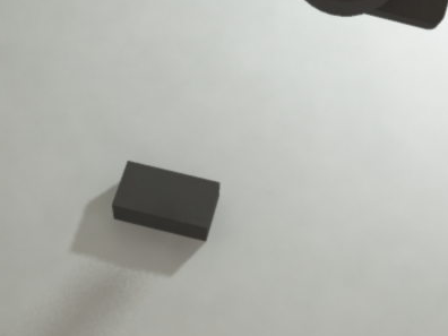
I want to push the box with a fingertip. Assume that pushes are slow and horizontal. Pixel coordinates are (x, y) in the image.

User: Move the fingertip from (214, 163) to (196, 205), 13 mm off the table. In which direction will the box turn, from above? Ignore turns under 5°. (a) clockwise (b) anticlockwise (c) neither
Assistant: a
